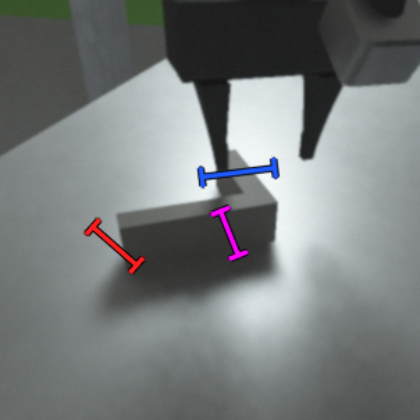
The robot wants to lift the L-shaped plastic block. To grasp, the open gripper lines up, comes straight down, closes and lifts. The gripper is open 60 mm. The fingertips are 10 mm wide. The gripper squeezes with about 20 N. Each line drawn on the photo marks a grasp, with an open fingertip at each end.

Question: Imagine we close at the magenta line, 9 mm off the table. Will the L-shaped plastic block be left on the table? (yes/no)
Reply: no
